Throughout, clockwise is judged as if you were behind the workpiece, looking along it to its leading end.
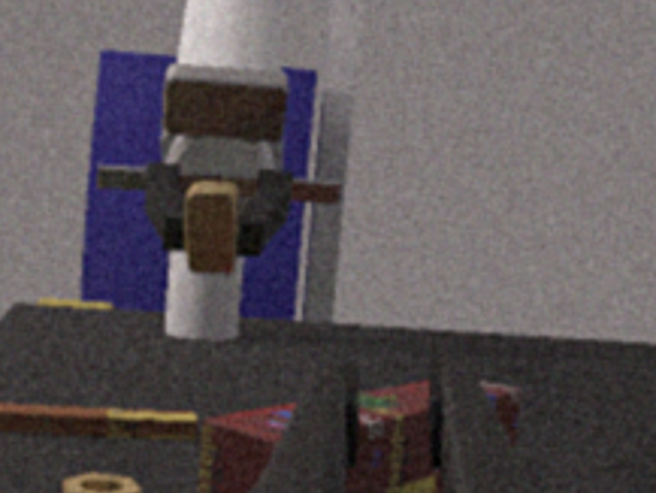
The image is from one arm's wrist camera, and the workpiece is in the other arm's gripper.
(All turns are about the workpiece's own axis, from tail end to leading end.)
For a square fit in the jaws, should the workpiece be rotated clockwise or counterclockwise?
Counterclockwise

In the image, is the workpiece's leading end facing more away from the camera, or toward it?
Toward
